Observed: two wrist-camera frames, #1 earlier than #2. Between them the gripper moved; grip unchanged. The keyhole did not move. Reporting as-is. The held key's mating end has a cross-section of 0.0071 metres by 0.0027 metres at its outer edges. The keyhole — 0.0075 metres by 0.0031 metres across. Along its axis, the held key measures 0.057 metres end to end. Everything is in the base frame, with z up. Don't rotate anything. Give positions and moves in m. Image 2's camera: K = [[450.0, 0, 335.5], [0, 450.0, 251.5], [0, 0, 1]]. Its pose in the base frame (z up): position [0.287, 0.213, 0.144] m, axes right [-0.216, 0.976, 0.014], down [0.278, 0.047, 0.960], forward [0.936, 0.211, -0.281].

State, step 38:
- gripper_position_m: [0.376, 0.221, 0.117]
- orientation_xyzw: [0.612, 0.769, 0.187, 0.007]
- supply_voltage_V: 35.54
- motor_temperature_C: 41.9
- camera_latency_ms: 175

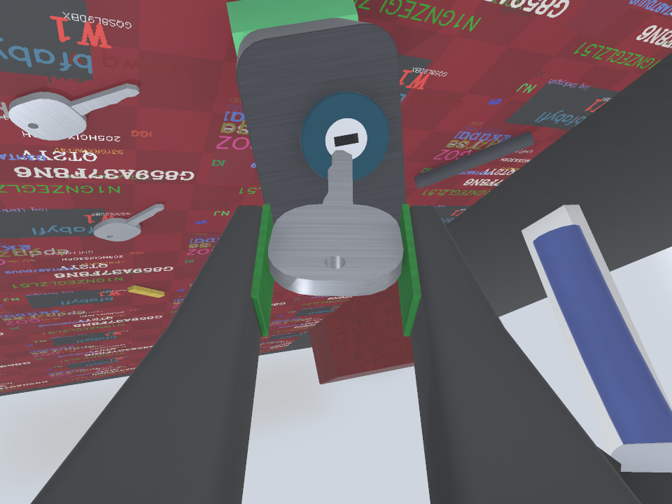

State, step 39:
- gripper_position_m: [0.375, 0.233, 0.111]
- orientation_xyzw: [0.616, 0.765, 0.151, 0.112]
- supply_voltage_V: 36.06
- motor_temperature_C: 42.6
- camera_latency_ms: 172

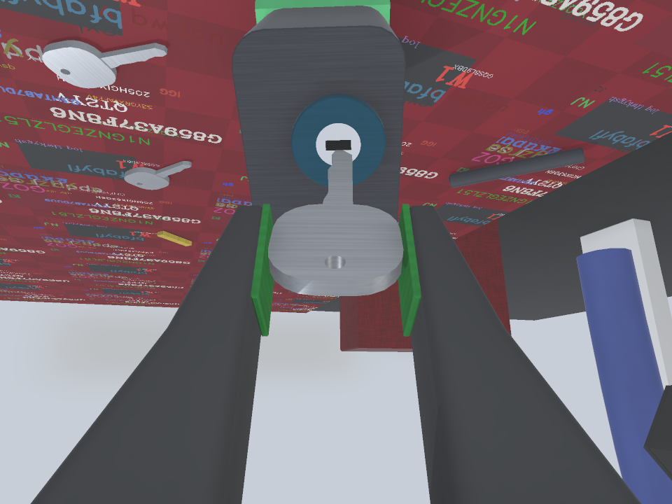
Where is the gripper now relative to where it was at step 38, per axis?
[-0.001, 0.012, -0.006]

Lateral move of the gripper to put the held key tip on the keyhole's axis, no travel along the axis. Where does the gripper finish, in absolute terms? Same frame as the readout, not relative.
[0.375, 0.233, 0.111]

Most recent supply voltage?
36.06 V
